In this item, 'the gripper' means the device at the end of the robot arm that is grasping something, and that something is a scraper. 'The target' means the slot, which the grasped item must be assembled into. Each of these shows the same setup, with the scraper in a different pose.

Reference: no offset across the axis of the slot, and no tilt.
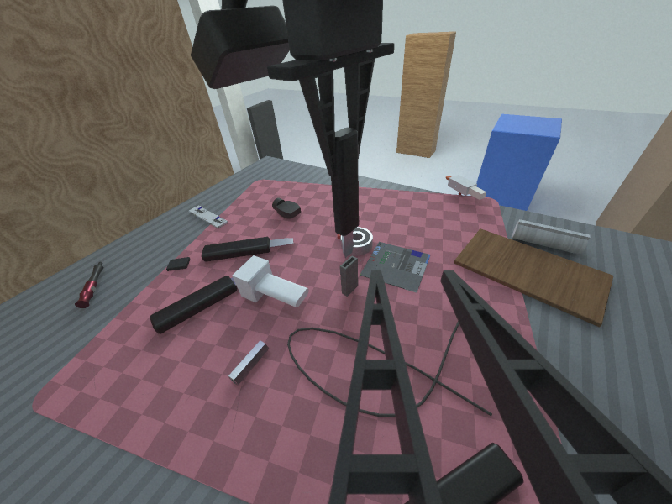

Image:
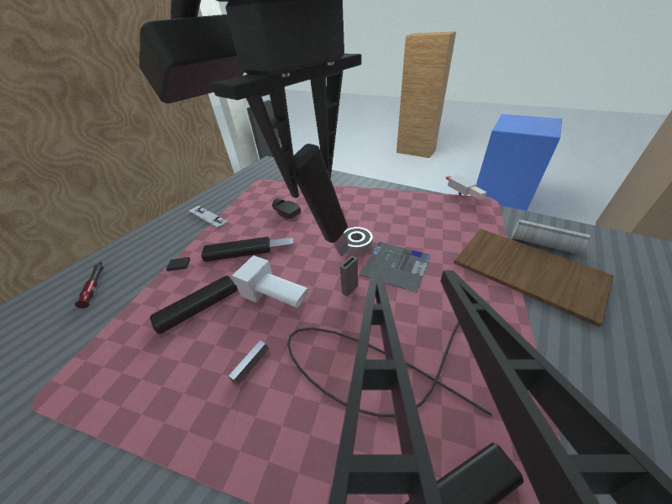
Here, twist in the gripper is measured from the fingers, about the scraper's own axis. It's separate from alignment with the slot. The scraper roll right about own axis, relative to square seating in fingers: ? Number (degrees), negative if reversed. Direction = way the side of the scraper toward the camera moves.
0
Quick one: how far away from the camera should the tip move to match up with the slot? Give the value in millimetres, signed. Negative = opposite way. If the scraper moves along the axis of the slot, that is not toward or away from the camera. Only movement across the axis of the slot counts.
-1.6
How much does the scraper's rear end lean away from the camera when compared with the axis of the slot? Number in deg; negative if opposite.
-13
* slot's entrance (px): (348, 262)
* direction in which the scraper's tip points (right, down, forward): [0.27, 0.56, 0.79]
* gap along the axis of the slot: 11.8 mm
